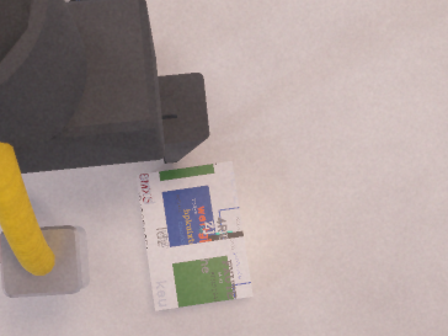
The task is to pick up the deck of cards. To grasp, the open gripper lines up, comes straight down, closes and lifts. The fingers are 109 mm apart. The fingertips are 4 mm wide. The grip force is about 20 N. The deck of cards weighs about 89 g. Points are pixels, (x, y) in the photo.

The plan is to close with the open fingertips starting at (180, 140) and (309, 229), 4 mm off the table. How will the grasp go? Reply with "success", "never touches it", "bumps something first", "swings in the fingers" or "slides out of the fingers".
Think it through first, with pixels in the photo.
Way in: clear.
The fingers overlap it by 15 mm from their tips.
They meet a corner or a slope.
That's too steep for friction to hold.
Answer: slides out of the fingers
